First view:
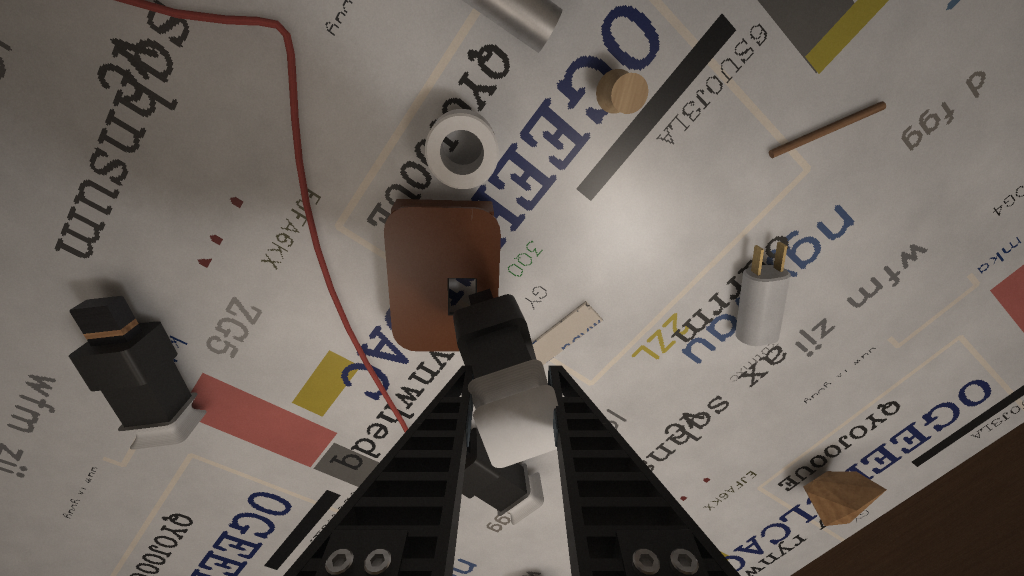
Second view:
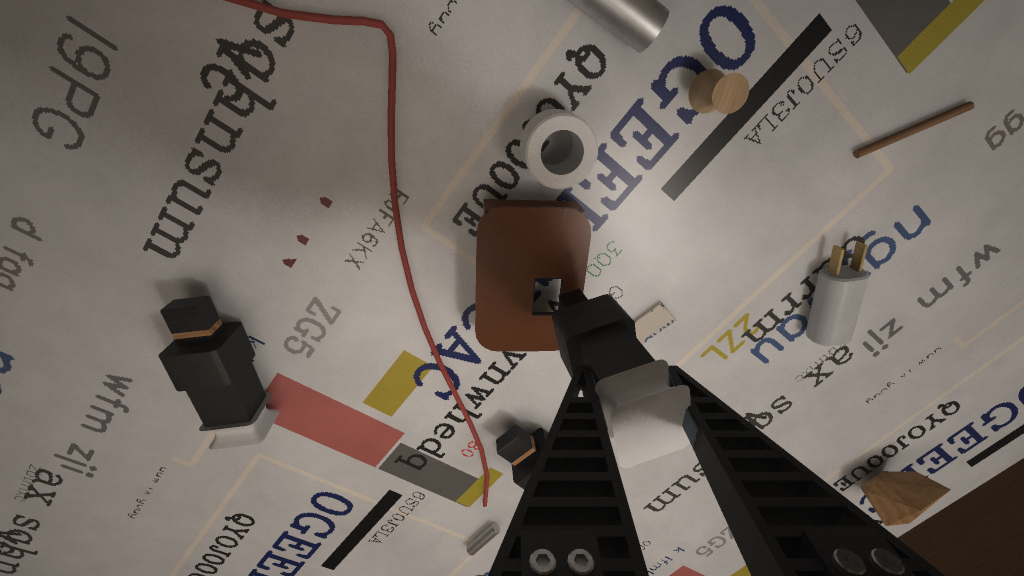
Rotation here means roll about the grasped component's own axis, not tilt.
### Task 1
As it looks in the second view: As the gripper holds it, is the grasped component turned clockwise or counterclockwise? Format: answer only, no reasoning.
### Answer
Counterclockwise
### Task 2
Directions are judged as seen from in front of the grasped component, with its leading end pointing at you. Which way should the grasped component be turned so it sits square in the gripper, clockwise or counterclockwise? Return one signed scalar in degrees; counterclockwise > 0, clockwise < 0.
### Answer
14
